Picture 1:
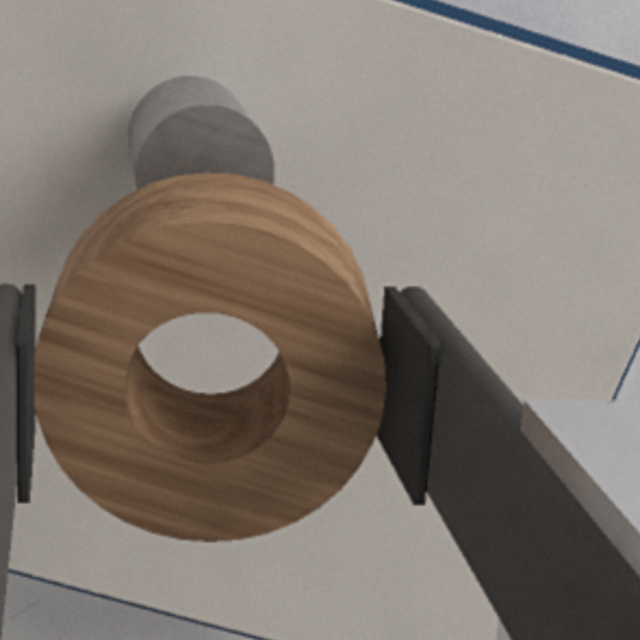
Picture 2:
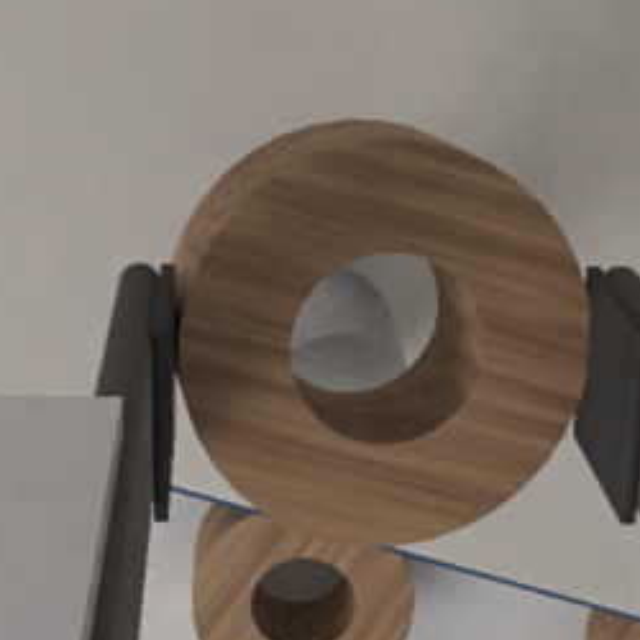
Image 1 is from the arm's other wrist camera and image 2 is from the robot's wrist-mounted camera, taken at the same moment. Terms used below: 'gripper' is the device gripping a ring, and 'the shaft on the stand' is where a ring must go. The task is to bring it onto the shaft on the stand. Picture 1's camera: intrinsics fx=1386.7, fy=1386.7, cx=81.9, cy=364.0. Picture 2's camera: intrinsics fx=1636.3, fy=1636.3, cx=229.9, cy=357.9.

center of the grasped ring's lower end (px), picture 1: (209, 325)
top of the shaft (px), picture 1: (204, 174)
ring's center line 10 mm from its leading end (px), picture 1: (207, 360)
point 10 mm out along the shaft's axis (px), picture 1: (212, 192)
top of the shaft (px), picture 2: (339, 408)
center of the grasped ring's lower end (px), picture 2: (351, 307)
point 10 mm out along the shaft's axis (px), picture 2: (345, 443)
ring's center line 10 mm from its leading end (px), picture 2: (371, 330)
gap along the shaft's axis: 12.1 mm
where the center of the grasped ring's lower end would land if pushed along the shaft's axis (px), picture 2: (343, 272)
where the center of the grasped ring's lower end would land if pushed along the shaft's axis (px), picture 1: (200, 296)
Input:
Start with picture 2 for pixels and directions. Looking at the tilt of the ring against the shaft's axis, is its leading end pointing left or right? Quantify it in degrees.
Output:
7° left
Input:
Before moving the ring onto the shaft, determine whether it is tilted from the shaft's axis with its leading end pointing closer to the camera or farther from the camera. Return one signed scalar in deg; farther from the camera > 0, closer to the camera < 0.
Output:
3
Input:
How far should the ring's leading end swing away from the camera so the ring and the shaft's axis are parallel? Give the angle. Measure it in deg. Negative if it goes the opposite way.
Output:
-3
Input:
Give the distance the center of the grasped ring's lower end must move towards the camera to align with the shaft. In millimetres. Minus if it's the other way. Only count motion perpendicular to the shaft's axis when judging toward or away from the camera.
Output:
-14.8
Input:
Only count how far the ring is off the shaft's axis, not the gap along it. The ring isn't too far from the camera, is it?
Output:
No, it isn't.
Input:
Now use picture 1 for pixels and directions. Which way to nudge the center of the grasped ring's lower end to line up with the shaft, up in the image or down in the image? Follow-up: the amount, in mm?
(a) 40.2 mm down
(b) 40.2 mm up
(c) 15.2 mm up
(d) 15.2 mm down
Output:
c
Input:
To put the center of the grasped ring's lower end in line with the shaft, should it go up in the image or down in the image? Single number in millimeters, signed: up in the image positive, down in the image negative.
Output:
15.2
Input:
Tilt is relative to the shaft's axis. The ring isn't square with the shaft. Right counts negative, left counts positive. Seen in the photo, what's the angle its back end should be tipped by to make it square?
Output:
-6°
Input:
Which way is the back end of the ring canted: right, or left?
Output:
It's canted left.
